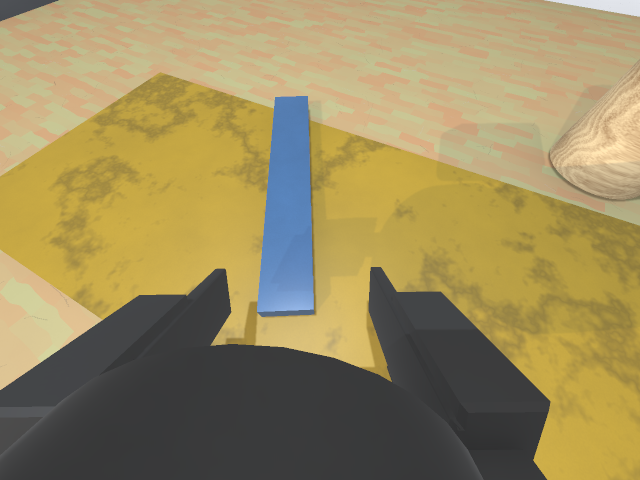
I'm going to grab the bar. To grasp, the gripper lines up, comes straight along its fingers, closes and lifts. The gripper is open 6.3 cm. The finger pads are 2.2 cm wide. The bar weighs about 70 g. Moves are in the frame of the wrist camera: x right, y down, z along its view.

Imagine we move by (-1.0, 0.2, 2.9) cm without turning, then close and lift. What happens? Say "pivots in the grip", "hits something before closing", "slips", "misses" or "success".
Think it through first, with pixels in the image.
Open fingertips: (230, 282) and (341, 281)
Their height above the table: 1.4 cm
Way in: clear.
The fingers overlap it by 0.9 cm from their tips.
Width at the pads: 3.0 cm
Once gripped, the pads press on it head-on.
Weight: about 70 g
Center of mass: (290, 180)
The pads can hold that.
Answer: success

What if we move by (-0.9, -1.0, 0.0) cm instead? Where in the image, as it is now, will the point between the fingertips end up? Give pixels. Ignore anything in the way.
(279, 266)

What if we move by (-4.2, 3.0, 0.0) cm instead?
(205, 355)
